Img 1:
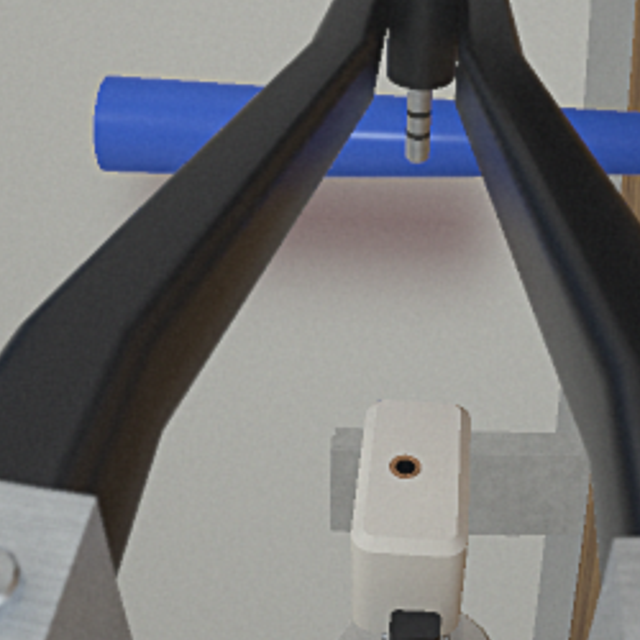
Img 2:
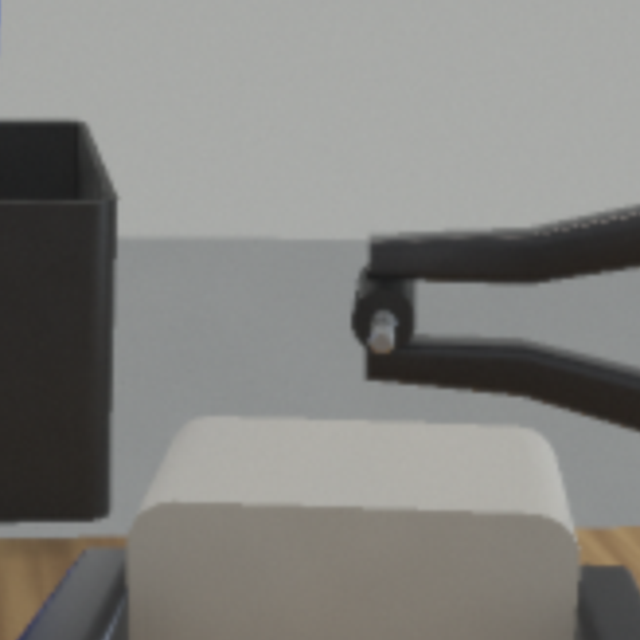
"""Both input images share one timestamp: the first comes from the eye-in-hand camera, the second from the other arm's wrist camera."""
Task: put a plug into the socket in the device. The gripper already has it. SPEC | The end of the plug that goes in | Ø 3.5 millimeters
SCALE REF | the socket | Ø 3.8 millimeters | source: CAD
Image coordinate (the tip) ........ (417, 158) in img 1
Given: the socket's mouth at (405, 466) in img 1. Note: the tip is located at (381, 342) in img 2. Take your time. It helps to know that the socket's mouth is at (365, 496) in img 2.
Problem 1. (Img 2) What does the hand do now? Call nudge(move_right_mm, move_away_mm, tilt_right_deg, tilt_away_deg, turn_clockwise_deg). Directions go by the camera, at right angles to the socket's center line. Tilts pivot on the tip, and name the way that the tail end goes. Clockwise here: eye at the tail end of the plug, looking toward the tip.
nudge(0.0, 0.1, 0, 0, 0)
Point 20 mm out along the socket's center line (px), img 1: (408, 390)
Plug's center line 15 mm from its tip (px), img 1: (421, 67)
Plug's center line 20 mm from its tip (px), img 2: (384, 313)
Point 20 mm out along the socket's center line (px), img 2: (371, 440)
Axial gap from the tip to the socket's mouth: 67.4 mm
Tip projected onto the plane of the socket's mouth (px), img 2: (365, 495)
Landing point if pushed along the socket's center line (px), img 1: (404, 466)
